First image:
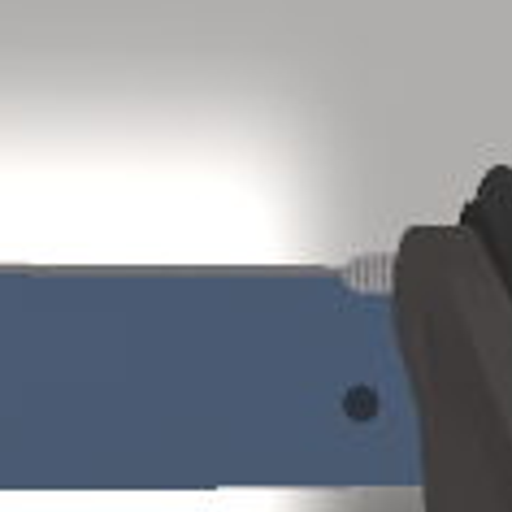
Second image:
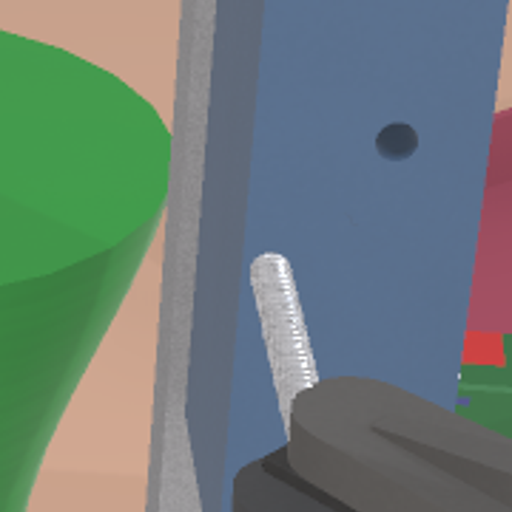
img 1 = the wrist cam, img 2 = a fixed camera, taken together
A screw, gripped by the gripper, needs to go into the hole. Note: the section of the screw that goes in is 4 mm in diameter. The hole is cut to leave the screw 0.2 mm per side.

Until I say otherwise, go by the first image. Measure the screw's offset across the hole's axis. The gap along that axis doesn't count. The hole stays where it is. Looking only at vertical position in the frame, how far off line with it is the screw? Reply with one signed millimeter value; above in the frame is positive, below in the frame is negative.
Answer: +14.0 mm

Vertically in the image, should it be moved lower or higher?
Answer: Lower

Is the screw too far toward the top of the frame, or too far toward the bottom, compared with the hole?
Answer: Too far toward the top

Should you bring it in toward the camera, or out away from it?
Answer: Out away from it
